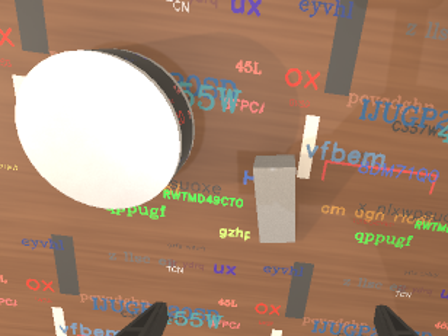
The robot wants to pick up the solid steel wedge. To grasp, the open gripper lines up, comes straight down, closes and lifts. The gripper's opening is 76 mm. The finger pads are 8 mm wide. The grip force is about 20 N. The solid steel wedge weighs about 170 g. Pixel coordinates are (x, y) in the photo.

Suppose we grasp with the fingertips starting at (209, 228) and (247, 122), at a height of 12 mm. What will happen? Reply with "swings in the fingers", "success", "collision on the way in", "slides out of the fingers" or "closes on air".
closes on air
